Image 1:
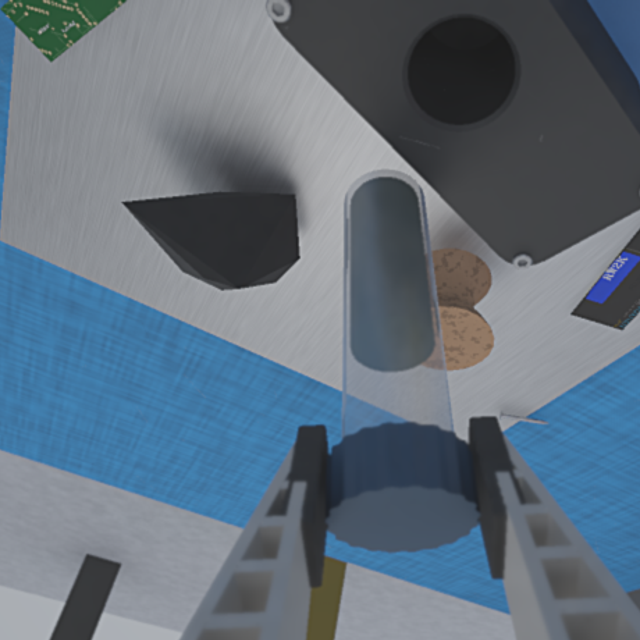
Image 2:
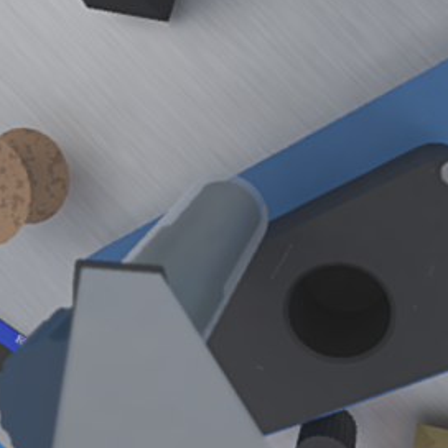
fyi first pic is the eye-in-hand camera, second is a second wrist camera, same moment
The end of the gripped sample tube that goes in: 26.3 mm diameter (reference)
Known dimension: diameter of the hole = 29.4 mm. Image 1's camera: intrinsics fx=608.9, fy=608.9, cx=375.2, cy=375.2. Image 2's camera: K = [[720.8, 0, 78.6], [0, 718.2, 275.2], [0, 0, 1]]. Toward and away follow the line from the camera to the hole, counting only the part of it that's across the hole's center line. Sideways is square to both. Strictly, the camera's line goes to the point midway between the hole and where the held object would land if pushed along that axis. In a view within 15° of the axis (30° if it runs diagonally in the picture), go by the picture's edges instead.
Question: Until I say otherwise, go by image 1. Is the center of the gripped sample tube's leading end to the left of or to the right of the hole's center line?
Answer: left

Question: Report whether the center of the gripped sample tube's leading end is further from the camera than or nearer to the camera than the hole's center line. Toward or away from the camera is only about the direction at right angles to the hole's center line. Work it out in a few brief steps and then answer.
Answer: Image 1: leading end at [384, 203], hole at [460, 77]
Image 2: leading end at [224, 214], hole at [337, 313]
Let g be the gap along the axis, d the offset away from image 1's camera, and s the offset to the right in image 1
s ≈ -16.5 mm
In image 1 it looks 37.5 mm out along the axis: 0.44 g + 0.89 d + 0.09 s = 37.5
In image 2 it looks -37.1 mm across the axis (right is positive): -0.98 d - 0.22 s = -37.1
Solving: g = 4.5 mm, d = 41.6 mm
Final answer: further

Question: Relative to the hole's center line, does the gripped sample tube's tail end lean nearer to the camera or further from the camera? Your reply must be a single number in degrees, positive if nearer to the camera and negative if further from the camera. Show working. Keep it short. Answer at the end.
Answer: If it were straight, the gripped sample tube would be seen about 37° from end-on
It's seen about 36° from end-on
Its tail end leans 37 - 36 = 1° nearer to the camera, so its leading end points further from the camera
Final answer: 1

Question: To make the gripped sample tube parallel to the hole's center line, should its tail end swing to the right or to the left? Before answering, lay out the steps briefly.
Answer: Leading end at [384, 203]
50 mm back along its center line: [390, 315]
If it were straight, that would be at [362, 315]
The difference has a component of 28.3 px to the right
At about 3.66 px/mm, that's 28.3 / 3.66 = 7.7 mm
Its tail end leans asin(7.7 / 50) = 9° that way, so its leading end points to the left
Final answer: left
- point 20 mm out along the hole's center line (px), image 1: [457, 116]
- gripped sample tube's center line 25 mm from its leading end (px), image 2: [202, 244]
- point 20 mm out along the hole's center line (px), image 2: [333, 335]
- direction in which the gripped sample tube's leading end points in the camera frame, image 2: [0.40, -0.40, 0.83]
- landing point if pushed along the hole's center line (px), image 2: [227, 212]
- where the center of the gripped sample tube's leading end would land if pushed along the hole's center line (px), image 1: [386, 195]

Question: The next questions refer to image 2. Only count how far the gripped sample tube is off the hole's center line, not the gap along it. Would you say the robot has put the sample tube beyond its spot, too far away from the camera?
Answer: No

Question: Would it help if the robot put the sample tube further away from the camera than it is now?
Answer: Yes
